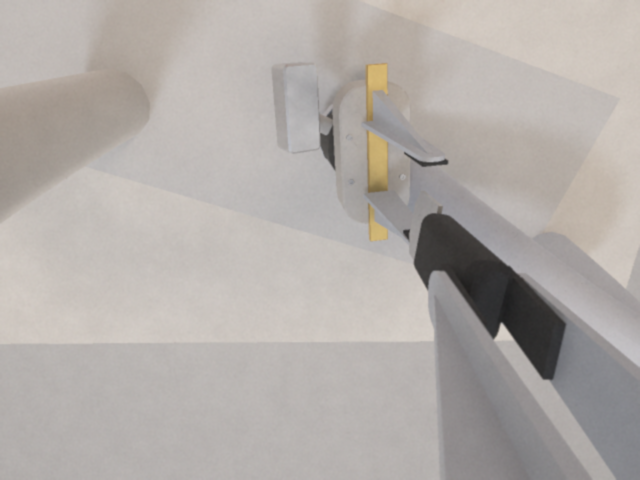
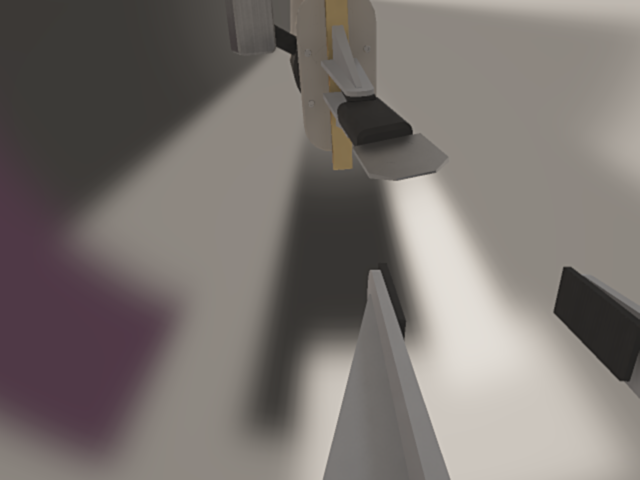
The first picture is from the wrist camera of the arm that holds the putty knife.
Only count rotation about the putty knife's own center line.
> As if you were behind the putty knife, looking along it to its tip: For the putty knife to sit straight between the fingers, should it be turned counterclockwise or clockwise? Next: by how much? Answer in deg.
Counterclockwise, 6°
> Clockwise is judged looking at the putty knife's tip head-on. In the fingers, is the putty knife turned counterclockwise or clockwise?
Counterclockwise
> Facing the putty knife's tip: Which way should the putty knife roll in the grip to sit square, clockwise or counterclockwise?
Clockwise
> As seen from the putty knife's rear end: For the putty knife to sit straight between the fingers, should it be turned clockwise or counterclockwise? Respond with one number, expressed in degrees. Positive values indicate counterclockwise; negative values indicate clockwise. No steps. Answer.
6
